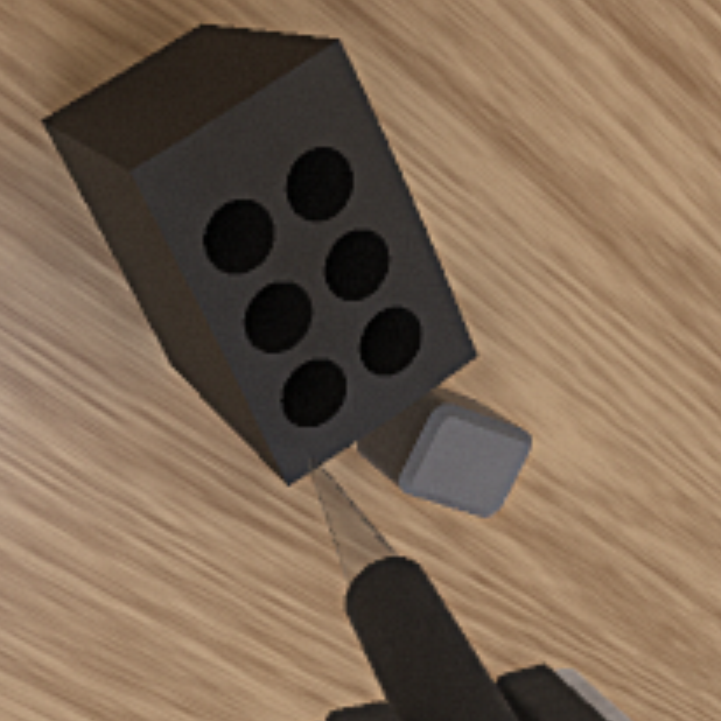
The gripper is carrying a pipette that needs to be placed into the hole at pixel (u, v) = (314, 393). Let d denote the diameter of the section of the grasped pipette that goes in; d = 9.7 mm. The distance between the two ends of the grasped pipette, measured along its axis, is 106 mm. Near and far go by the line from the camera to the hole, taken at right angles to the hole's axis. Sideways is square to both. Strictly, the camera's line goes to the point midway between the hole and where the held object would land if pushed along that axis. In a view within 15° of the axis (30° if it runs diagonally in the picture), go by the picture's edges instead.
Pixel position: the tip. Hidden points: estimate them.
[312, 462]
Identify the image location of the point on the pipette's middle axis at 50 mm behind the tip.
[385, 593]
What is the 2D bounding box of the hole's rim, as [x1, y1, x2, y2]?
[280, 358, 347, 427]
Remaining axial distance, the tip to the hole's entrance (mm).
7 mm
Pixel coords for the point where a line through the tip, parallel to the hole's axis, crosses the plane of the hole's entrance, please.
[298, 449]
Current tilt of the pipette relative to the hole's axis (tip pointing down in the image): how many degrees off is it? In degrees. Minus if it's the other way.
-7
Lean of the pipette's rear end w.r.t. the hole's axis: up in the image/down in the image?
Down
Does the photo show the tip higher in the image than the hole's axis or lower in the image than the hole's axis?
Lower
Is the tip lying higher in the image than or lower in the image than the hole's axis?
Lower
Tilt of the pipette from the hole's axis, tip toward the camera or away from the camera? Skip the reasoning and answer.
Away
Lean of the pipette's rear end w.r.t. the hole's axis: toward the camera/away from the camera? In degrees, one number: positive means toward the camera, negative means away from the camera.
8
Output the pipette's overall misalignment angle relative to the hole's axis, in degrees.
11°
